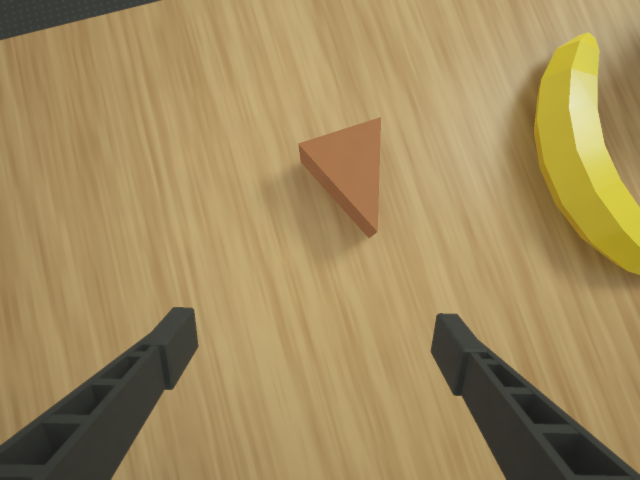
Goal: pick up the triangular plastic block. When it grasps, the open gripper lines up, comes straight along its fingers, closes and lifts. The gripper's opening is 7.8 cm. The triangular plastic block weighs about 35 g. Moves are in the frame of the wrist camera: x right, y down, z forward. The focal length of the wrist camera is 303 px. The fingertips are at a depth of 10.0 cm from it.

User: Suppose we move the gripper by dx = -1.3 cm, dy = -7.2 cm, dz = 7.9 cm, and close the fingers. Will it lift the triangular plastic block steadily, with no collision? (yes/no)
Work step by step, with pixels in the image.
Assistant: Open fingertips: (229, 167) and (361, 170)
Their height above the table: 1.2 cm
Way in: a finger hits the triangular plastic block at (367, 187).
Answer: no

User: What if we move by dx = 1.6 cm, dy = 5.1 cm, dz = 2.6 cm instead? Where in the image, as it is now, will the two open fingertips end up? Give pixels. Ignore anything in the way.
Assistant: (261, 431) and (447, 435)

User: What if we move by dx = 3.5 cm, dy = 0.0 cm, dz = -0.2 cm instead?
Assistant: (303, 329) and (542, 334)

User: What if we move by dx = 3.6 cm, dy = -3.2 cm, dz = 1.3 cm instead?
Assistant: (307, 231) and (514, 236)

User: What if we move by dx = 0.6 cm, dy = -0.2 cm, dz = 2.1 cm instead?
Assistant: (234, 308) and (428, 312)

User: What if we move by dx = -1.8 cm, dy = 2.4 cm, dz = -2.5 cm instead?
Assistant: (81, 453) and (397, 459)

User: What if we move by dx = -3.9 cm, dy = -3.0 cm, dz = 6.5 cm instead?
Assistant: (173, 238) and (316, 241)

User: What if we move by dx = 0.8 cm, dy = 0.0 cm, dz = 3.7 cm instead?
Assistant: (247, 304) and (420, 308)

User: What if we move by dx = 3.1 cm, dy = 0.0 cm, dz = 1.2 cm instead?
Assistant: (294, 318) and (504, 323)
